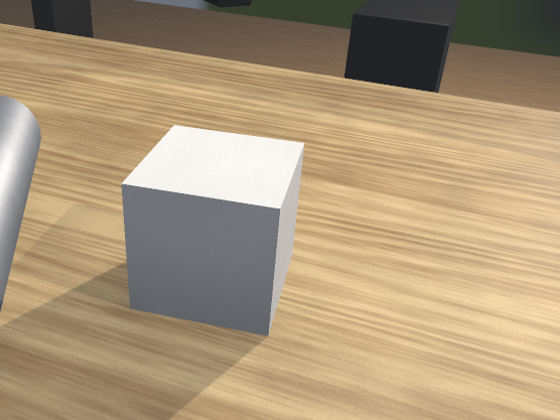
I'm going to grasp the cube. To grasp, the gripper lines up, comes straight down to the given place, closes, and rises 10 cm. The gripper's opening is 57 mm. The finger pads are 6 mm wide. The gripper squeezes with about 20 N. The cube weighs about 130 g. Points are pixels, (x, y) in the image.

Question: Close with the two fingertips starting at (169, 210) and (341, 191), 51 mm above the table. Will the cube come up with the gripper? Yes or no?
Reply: No
